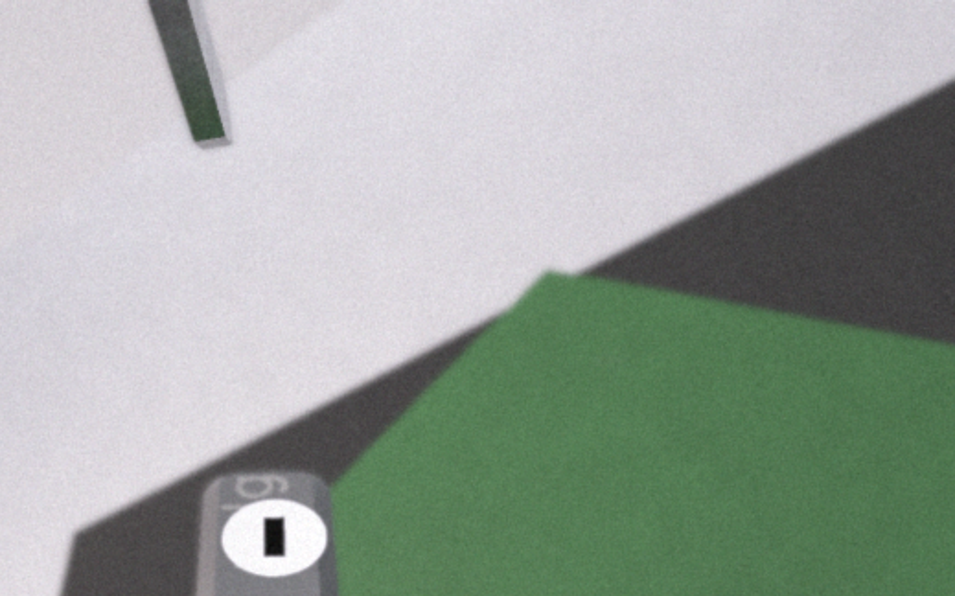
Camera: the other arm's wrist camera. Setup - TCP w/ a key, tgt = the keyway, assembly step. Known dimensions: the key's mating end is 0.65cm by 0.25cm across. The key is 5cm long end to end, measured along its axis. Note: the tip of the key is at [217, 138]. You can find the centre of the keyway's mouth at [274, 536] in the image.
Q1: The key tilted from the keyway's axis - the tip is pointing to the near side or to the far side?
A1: far side

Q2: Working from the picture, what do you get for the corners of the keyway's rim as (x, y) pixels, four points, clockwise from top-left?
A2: [262, 517], [285, 516], [286, 557], [263, 557]

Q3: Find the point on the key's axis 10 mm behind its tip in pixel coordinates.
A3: [183, 21]

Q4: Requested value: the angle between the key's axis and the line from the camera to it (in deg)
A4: 48 degrees

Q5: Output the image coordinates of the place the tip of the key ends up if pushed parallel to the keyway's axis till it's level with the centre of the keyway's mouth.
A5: [247, 542]
